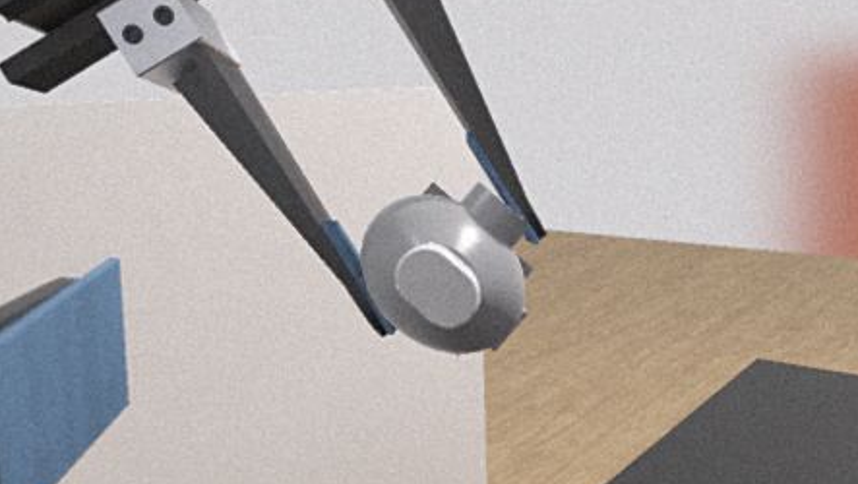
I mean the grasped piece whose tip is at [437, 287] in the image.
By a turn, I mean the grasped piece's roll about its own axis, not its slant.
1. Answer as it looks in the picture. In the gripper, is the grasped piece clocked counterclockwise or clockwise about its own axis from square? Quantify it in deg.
Counterclockwise, 17.1 degrees
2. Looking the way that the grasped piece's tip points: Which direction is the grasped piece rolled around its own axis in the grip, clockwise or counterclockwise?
Clockwise
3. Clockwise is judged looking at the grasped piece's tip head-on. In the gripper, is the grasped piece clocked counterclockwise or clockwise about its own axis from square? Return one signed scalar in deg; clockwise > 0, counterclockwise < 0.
-17.1
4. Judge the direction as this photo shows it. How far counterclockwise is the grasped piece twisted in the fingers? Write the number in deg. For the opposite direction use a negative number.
17.1
